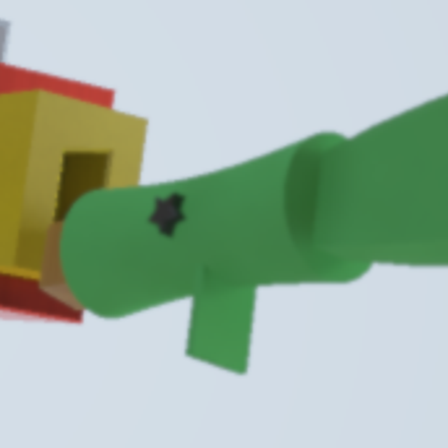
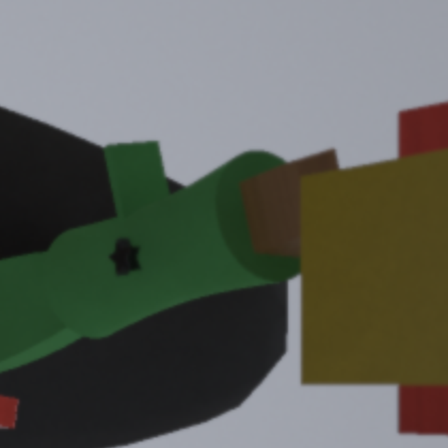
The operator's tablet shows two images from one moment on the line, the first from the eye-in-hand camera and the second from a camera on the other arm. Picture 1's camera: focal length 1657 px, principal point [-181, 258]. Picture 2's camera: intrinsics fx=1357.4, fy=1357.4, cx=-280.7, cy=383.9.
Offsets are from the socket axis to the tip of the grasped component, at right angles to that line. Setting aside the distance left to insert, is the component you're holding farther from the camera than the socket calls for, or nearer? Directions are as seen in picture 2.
Nearer

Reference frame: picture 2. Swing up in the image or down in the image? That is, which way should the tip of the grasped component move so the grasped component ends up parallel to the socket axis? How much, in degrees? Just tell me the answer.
Down, 9°

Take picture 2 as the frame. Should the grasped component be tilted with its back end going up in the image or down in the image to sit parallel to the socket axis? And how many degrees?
Up, 9°

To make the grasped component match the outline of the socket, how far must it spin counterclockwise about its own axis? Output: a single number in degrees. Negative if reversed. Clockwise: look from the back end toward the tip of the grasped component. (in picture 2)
7

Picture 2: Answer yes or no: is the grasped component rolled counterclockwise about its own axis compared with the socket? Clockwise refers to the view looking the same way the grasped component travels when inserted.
No
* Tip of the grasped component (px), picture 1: [61, 263]
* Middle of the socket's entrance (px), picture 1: [82, 190]
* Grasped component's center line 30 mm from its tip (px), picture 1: [345, 205]
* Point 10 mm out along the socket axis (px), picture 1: [161, 188]
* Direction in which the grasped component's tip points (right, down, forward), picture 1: [-0.51, 0.13, 0.85]
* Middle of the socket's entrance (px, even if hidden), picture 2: [363, 282]
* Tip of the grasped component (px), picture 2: [324, 194]
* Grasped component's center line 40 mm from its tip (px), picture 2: [24, 306]
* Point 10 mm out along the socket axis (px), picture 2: [263, 291]
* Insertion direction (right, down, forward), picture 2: [0.36, 0.00, -0.93]
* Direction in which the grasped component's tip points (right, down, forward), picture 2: [0.34, -0.15, -0.93]
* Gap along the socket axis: 0.15 cm
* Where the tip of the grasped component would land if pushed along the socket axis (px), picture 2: [340, 191]
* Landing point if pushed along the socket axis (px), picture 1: [50, 263]

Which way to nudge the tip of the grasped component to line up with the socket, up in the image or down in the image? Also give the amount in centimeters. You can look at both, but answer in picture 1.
Up, 0.61 cm
